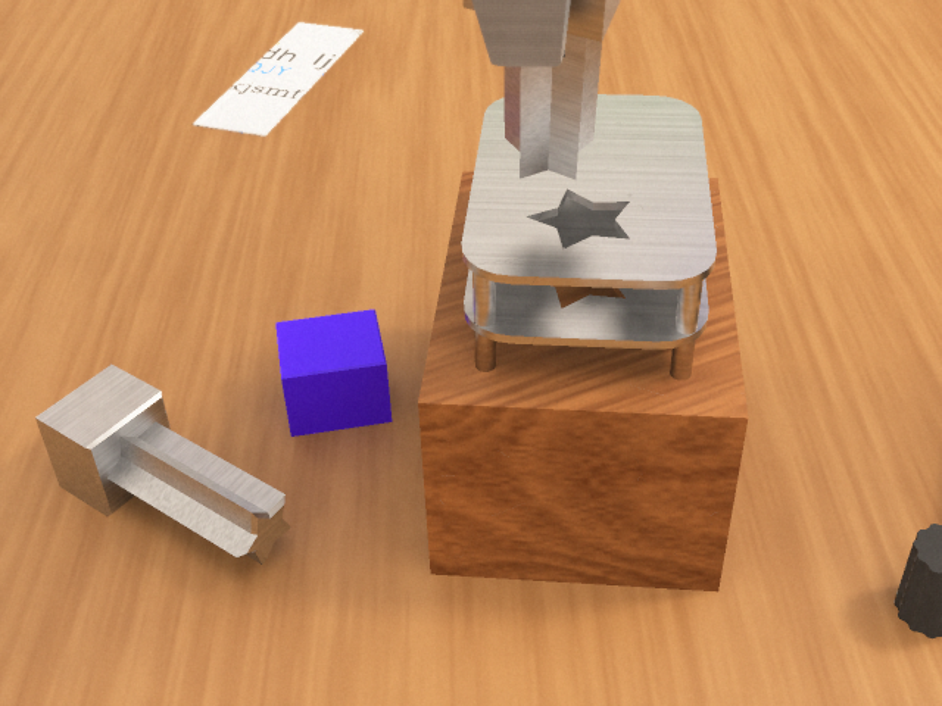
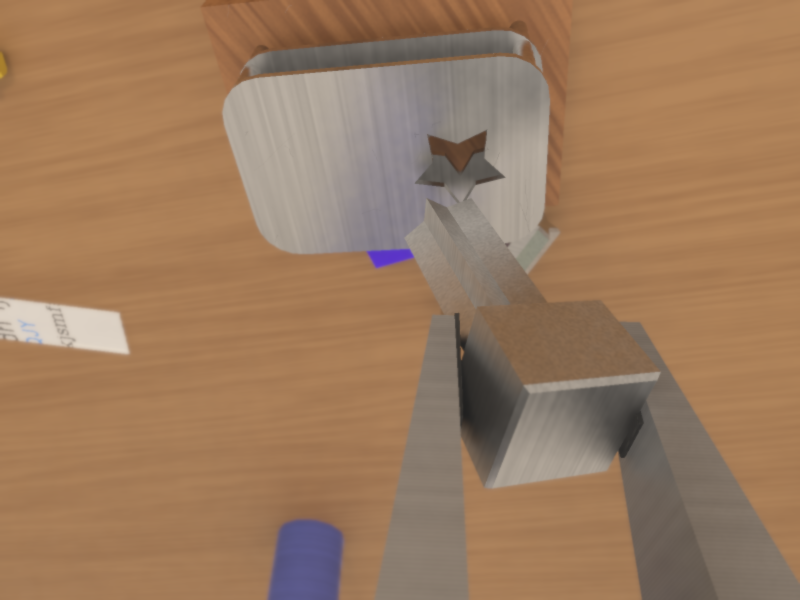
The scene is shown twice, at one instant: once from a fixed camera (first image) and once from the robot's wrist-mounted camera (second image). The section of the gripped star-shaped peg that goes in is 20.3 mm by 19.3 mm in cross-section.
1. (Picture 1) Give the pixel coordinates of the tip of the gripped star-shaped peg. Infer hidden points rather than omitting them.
(548, 153)
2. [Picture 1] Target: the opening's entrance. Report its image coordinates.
(583, 218)
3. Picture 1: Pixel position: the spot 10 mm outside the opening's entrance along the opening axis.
(584, 181)
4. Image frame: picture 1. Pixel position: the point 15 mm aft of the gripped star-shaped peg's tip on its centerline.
(550, 107)
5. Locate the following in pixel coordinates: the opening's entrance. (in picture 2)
(458, 167)
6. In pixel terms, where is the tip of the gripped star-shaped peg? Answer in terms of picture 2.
(440, 224)
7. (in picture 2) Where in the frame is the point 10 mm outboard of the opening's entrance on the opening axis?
(459, 188)
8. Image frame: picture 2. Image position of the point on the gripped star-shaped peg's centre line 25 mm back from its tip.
(475, 279)
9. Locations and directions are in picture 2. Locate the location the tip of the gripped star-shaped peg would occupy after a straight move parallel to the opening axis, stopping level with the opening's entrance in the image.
(441, 194)
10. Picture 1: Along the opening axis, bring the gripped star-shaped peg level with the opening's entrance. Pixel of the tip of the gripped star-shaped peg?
(547, 204)
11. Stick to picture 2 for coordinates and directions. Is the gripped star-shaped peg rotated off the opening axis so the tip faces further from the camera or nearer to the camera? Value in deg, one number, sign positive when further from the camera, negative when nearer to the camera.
3
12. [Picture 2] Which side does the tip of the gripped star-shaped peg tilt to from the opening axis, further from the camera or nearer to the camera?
Further
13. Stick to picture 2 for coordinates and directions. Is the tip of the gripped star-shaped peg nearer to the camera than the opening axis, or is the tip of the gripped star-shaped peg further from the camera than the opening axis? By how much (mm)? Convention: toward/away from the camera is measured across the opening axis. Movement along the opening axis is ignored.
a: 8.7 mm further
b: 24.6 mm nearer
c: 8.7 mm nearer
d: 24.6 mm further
a
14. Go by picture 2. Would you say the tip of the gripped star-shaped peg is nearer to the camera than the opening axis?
No
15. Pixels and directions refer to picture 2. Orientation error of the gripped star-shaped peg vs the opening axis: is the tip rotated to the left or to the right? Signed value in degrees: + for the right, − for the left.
-19
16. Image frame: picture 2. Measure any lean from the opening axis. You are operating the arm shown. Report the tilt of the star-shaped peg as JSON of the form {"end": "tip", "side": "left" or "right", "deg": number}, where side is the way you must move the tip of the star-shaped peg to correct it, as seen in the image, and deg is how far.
{"end": "tip", "side": "right", "deg": 19}
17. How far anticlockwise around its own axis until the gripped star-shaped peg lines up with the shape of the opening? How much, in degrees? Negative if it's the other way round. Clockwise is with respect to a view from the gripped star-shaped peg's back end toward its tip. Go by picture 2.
16
